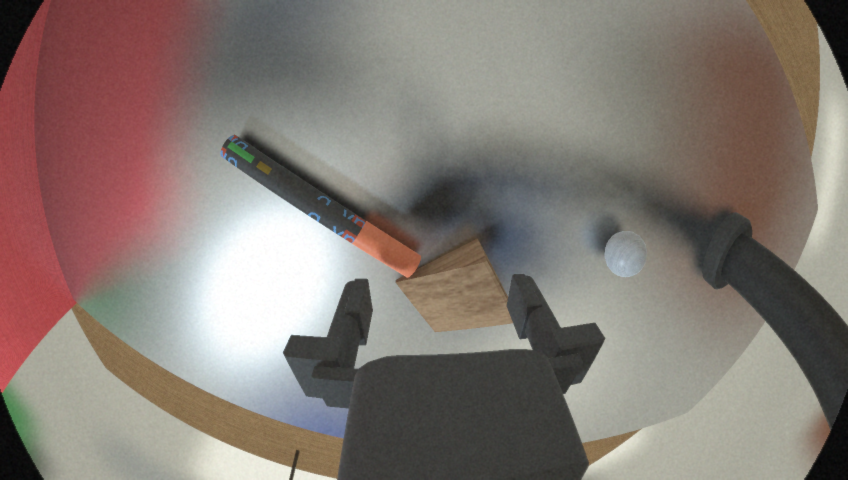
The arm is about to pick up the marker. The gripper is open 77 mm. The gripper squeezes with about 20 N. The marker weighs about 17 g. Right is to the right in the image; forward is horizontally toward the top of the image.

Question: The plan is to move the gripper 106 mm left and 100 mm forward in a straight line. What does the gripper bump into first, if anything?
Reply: Nothing
